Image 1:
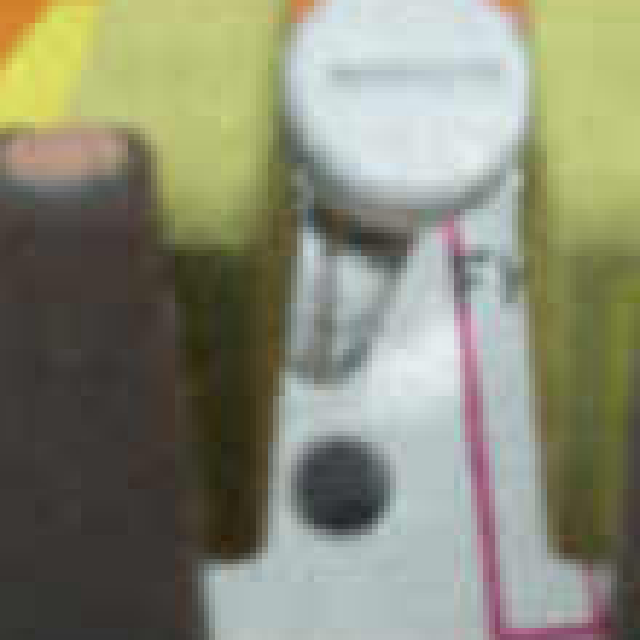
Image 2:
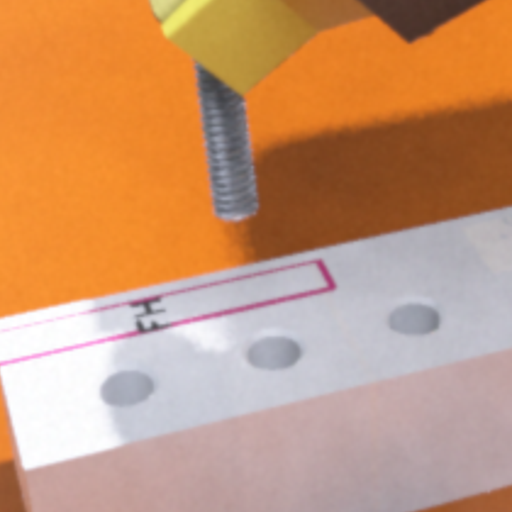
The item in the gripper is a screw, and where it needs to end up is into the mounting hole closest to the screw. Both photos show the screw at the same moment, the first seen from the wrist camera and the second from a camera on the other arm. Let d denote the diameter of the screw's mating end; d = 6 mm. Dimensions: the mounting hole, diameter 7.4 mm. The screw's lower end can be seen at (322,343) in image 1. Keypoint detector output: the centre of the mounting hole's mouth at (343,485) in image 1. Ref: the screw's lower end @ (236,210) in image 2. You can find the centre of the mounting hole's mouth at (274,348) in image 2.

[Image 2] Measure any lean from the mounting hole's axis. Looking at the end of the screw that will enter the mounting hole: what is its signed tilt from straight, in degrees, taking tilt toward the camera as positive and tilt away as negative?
7.7°
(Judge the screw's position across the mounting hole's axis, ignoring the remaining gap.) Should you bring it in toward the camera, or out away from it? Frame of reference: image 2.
Out away from it
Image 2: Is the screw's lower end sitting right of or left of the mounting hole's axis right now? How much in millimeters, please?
Left, 3.9 mm
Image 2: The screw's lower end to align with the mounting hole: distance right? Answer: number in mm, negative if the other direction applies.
3.9
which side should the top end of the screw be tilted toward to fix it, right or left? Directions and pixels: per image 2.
right
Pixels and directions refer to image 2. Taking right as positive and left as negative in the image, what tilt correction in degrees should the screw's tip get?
-3.0°
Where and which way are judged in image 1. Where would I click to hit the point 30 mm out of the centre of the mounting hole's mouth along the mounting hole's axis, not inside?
(328,384)
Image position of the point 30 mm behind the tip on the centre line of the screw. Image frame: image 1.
(385,161)
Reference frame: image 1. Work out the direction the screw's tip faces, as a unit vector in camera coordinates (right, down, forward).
[-0.14, 0.40, 0.91]
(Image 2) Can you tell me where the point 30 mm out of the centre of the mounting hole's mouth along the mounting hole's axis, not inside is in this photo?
(263,167)
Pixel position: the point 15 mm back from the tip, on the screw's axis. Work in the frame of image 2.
(222,104)
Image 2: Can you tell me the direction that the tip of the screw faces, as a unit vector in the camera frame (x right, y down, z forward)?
[0.07, 0.90, 0.43]
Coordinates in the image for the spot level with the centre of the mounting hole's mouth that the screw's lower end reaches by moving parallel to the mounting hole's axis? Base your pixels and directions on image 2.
(246,356)
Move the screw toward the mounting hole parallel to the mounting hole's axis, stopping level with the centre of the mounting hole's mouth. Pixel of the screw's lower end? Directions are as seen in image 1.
(335,430)
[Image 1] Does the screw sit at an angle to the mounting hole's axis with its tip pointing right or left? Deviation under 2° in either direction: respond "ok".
Left
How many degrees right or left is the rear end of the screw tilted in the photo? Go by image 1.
8.0° right.
